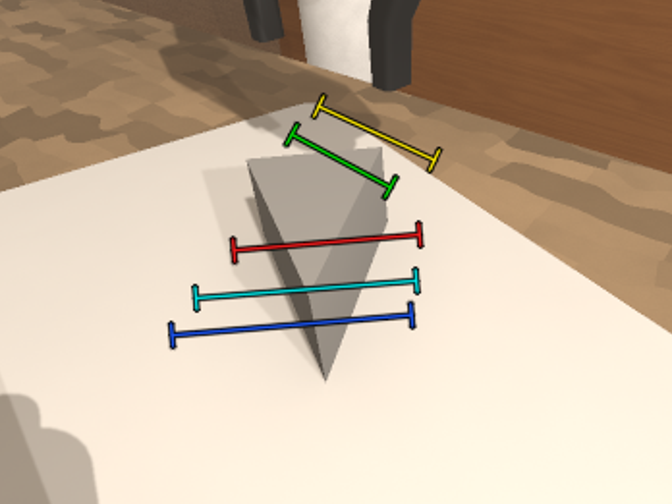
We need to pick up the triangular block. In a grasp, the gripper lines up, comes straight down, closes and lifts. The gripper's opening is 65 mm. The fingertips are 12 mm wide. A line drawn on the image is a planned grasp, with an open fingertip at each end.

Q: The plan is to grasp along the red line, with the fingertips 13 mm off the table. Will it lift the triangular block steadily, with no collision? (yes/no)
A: yes
